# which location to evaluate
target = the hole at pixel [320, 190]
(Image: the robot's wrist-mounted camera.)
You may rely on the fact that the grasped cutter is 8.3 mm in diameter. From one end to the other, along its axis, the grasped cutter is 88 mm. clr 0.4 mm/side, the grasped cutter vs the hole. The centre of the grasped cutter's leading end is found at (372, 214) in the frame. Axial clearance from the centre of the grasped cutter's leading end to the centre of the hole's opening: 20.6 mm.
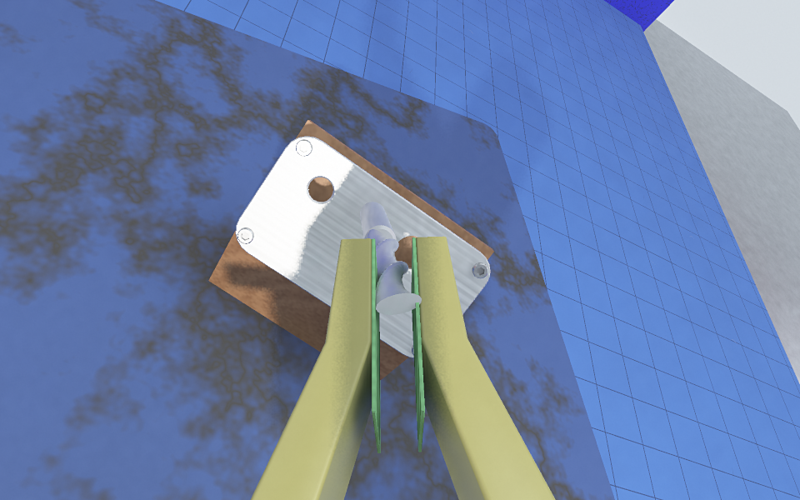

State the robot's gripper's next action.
Swing the grasped cutter's back end 4.7° left, pivoting on its leading end. Move the grasped cutter 19.2 mm left and 5.0 mm toward the top of the picture. Then guide it straight in.
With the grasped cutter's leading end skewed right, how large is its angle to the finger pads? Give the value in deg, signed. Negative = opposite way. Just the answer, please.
-4.7
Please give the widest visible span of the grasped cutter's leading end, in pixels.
20
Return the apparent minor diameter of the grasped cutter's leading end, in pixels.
20
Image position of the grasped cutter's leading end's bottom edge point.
(372, 223)
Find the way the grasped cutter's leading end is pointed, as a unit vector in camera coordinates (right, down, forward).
[-0.10, -0.23, 0.97]
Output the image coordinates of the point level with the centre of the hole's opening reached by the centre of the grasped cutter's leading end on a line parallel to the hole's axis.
(374, 203)
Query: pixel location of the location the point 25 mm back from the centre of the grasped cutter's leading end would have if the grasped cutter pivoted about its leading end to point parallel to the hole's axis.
(369, 229)
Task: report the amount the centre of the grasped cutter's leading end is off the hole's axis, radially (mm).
19.9
